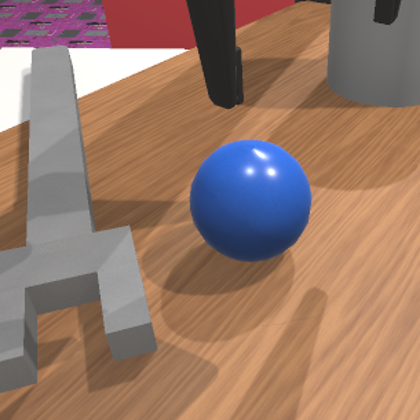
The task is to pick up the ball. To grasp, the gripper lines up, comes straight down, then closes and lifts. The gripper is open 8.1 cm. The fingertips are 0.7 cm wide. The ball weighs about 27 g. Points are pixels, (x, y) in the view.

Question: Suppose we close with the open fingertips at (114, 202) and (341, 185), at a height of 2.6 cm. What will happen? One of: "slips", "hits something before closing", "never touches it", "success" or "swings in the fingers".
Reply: success
